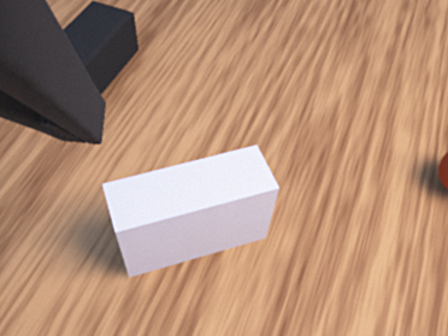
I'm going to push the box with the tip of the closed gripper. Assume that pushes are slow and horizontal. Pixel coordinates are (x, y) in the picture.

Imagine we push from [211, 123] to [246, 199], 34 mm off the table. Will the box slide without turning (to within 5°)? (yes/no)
no
